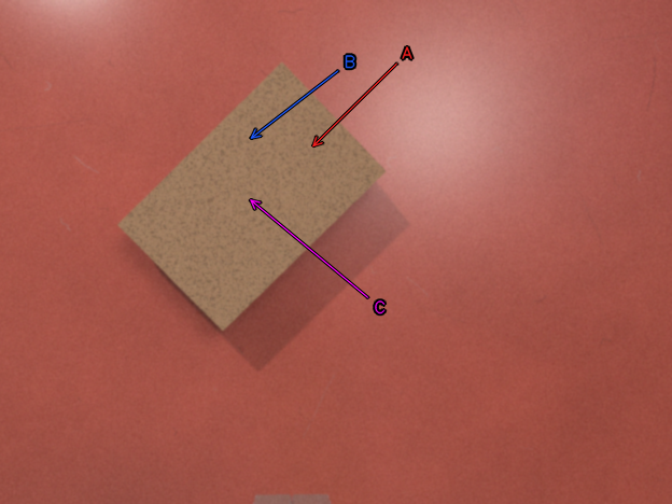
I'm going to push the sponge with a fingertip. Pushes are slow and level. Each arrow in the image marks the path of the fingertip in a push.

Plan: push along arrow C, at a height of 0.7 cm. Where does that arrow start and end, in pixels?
From [367, 297] to [250, 200]

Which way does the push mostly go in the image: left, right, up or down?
left

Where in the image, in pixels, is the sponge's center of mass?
[253, 201]

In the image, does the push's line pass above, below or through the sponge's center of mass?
Through it

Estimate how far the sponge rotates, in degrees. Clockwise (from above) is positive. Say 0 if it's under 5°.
0
